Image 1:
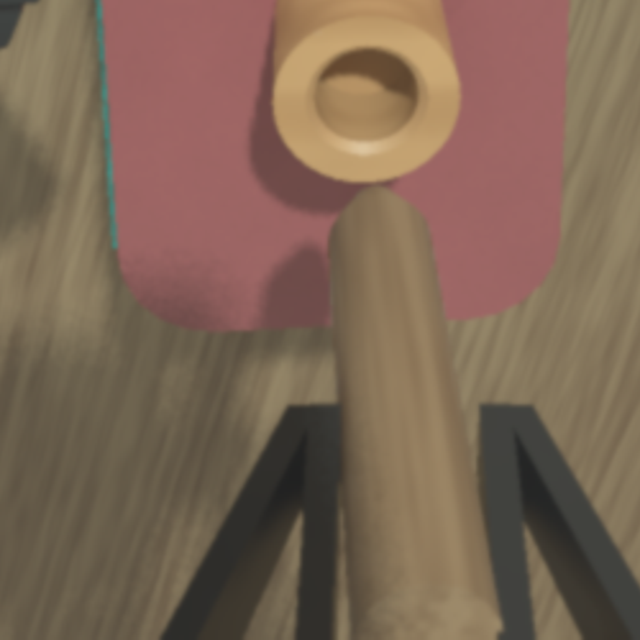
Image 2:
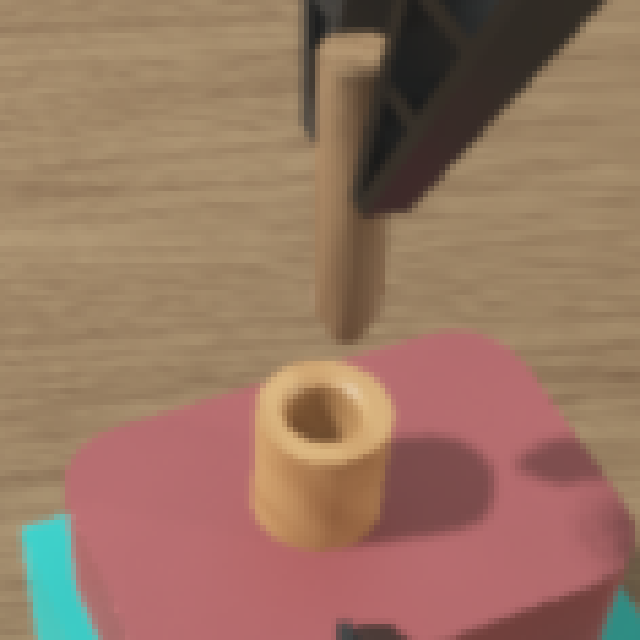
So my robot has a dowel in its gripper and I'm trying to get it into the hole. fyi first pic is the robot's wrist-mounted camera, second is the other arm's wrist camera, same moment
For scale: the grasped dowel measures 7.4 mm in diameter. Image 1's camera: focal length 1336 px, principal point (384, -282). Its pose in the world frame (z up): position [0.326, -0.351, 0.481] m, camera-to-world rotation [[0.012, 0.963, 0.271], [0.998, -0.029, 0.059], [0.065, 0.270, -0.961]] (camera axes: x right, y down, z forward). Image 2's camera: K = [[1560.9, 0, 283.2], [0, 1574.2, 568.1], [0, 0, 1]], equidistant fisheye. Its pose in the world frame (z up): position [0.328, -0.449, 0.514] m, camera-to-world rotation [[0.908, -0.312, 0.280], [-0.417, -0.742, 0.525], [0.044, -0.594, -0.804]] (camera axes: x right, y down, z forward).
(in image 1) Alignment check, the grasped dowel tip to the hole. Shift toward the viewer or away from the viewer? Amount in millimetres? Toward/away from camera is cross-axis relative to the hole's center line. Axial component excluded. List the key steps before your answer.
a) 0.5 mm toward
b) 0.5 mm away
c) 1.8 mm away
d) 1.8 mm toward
Image 1: leading end at (375, 206), hole at (367, 100)
Image 2: leading end at (346, 333), hole at (324, 410)
Let g be the gap along the axis, d the offset away from image 1's camera, and s the offset to the right in image 1
s ≈ -0.2 mm
In image 1 it looks 7.5 mm out along the axis: 0.53 g + 0.85 d = 7.5
In image 2 it looks 1.6 mm across the axis (right is positive): 0.83 d - 0.55 s = 1.6
Solving: g = 11.3 mm, d = 1.8 mm
Answer: d

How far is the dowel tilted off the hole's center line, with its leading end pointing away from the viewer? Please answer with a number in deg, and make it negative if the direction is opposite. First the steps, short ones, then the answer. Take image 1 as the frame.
If it were straight, the dowel would be seen about 36° from end-on
It's seen about 34° from end-on
Its rear end leans 36 - 34 = 2° toward the viewer, so its leading end points away from the viewer
Answer: +2

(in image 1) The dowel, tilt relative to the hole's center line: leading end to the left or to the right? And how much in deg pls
left, 1 deg
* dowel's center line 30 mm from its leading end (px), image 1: (414, 539)
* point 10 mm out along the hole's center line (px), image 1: (374, 173)
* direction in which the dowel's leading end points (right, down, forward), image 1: [-0.08, -0.23, 0.97]
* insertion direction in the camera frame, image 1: [-0.06, -0.27, 0.96]
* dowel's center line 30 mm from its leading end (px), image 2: (356, 108)
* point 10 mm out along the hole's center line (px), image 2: (330, 347)
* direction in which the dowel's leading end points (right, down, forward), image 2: [0.00, 0.59, 0.81]
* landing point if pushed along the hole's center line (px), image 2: (339, 406)
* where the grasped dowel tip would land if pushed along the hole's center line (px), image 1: (367, 119)
